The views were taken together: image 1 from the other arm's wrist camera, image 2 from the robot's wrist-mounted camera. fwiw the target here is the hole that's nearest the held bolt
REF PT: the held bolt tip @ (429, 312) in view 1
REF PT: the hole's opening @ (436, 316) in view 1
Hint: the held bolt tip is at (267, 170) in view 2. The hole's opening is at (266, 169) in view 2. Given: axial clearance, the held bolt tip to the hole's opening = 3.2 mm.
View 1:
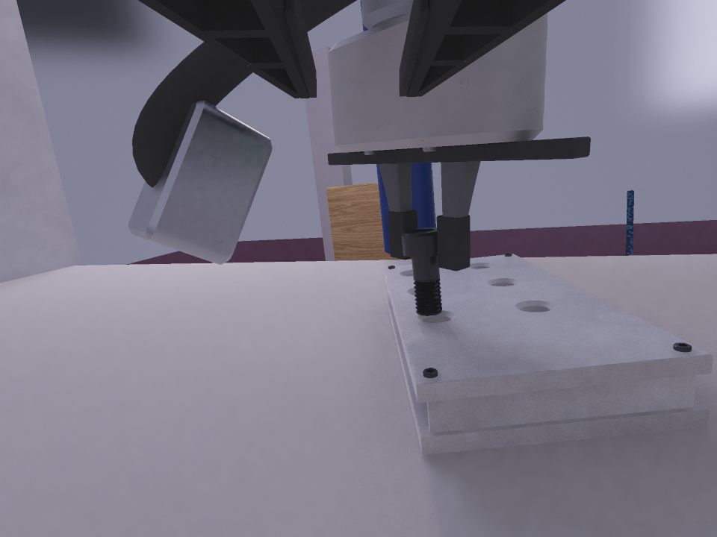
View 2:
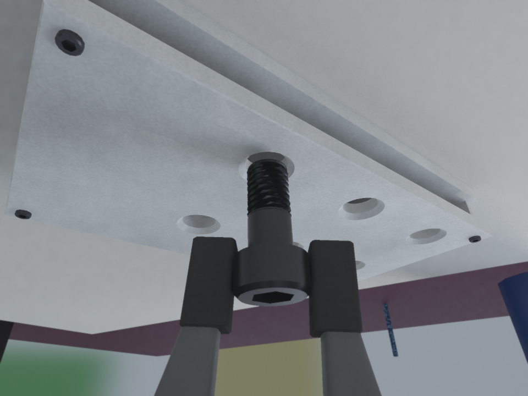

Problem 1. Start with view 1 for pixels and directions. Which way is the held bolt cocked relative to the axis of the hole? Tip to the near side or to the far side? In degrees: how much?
0°
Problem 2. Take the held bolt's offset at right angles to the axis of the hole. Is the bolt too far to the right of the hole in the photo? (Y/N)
N
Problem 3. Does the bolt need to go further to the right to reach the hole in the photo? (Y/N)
Y
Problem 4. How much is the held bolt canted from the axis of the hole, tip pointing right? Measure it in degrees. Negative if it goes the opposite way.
0
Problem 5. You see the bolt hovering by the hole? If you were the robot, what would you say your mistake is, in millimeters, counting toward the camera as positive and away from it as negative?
+2.9 mm
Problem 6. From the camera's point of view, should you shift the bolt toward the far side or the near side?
The far side
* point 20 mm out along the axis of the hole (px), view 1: (433, 273)
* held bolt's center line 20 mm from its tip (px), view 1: (425, 268)
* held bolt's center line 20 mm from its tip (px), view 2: (269, 232)
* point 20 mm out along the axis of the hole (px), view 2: (269, 228)
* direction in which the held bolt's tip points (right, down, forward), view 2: [-0.03, -0.86, 0.51]
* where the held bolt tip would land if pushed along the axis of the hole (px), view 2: (266, 161)
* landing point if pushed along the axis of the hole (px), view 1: (429, 318)
